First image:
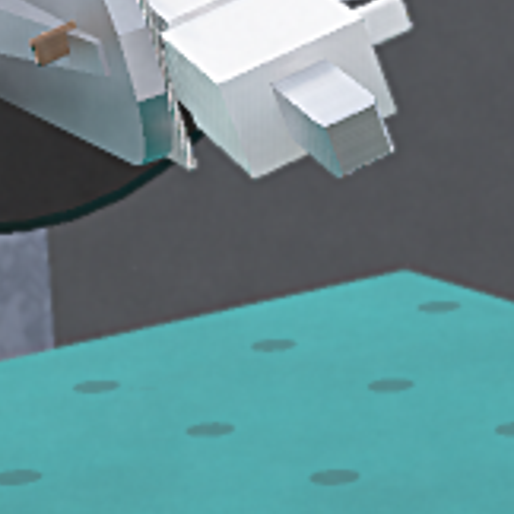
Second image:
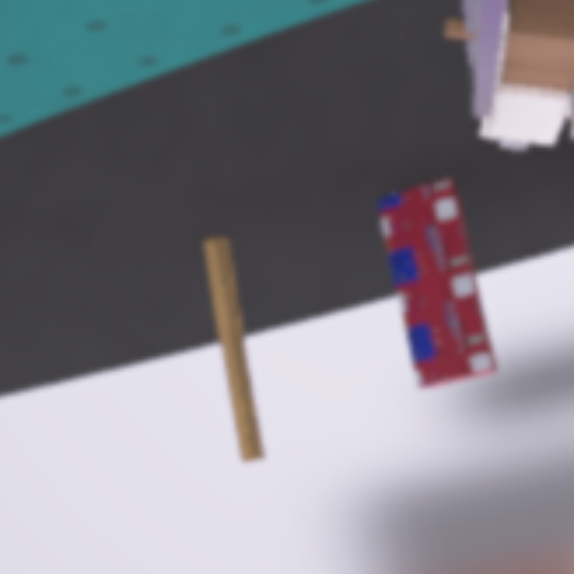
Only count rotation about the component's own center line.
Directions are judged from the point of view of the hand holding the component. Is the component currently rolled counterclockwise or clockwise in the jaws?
clockwise
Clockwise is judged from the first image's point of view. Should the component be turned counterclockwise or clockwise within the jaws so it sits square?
clockwise
